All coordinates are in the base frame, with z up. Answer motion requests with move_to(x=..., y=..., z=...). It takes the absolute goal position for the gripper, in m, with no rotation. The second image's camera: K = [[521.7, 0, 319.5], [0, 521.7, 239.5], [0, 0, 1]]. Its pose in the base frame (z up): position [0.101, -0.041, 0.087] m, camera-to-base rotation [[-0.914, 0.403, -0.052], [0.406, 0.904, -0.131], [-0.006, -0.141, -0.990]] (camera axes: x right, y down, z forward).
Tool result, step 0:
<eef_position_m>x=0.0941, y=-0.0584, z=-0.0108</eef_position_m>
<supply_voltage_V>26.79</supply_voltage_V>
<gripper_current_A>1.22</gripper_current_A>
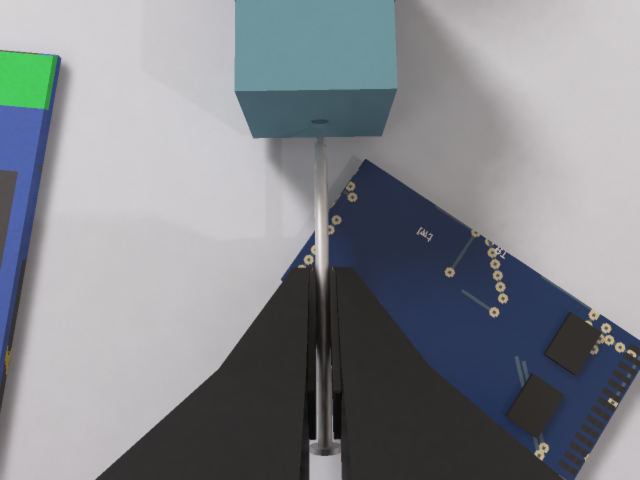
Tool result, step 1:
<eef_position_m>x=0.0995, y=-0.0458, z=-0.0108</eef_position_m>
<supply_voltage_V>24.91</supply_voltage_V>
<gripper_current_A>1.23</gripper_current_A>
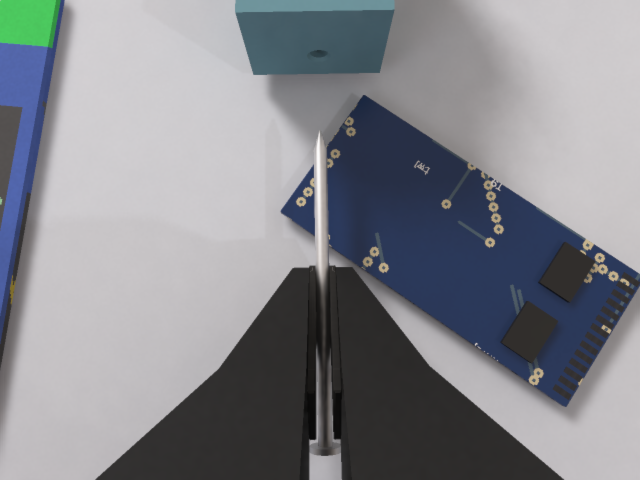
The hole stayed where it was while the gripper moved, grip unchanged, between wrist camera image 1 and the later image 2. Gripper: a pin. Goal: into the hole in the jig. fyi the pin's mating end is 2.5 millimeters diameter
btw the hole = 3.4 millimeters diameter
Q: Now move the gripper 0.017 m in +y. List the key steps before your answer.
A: Now at x=0.0995, y=-0.0458, z=-0.0108
Move by x=0.0000, y=0.0170, z=0.0000
x: 0.0995 + 0.0000 = 0.0995
y: -0.0458 + 0.0170 = -0.0288
z: -0.0108 + 0.0000 = -0.0108
Answer: move_to(x=0.0995, y=-0.0288, z=-0.0108)
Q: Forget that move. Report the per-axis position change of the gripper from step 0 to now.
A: x=0.0054, y=0.0126, z=0.0000
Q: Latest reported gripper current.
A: 1.23 A
